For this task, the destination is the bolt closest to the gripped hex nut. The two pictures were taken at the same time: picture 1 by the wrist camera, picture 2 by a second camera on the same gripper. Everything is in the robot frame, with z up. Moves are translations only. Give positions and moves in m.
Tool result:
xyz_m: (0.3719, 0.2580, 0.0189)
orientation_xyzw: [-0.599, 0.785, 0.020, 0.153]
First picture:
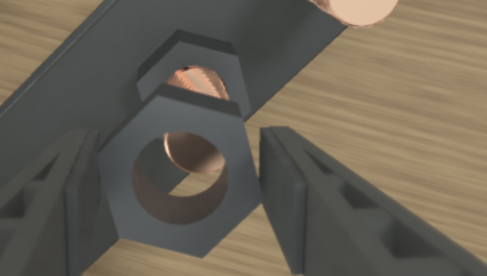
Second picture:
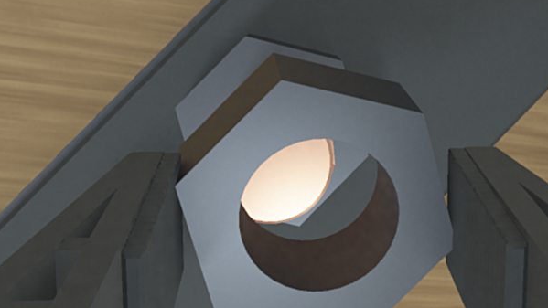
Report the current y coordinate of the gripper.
0.2580 m
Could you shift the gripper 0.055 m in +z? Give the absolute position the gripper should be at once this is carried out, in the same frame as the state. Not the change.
(0.3719, 0.2580, 0.0739)
